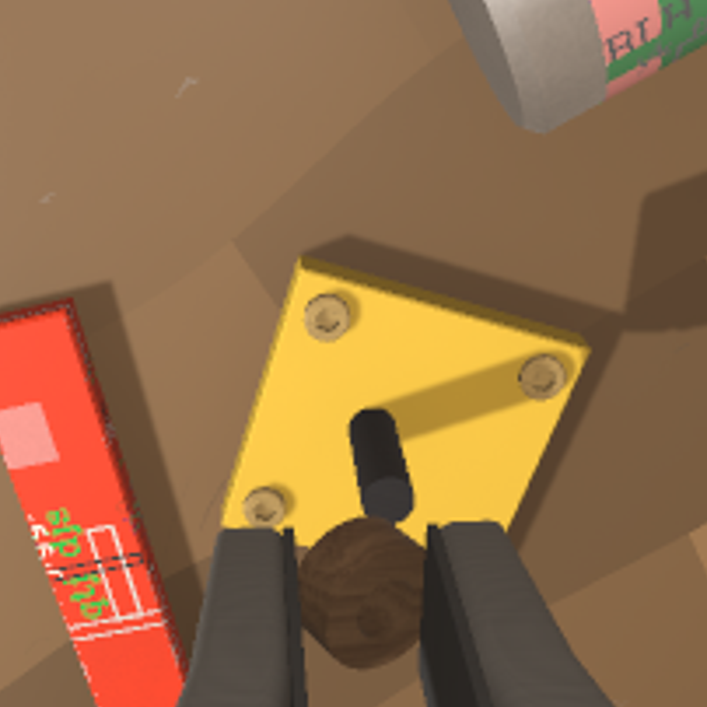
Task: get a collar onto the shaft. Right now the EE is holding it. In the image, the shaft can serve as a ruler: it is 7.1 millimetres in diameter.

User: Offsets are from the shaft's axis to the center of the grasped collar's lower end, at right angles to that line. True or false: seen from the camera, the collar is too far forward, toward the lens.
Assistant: True
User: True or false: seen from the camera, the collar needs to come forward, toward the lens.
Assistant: False
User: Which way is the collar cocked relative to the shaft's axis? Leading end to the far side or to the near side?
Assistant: Near side
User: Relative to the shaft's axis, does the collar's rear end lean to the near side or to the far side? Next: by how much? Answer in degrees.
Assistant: Far side, 8°
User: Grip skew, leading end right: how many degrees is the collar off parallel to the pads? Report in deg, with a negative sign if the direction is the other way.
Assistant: -29
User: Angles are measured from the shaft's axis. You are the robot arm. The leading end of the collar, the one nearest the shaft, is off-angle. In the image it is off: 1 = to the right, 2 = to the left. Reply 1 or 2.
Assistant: 2
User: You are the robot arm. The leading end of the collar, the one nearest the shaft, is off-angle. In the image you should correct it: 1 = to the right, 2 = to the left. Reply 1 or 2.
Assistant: 1
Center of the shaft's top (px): (388, 501)
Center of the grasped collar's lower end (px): (347, 576)
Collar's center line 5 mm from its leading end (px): (372, 597)
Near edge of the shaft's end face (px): (384, 478)
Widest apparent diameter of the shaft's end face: 54 px
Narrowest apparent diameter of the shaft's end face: 47 px
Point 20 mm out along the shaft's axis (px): (406, 582)
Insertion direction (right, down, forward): [0.01, -0.52, 0.86]
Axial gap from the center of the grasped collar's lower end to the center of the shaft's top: 21.3 mm
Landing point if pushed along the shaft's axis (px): (336, 491)
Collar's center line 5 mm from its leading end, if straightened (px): (351, 599)
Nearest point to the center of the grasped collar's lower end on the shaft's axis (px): (407, 588)
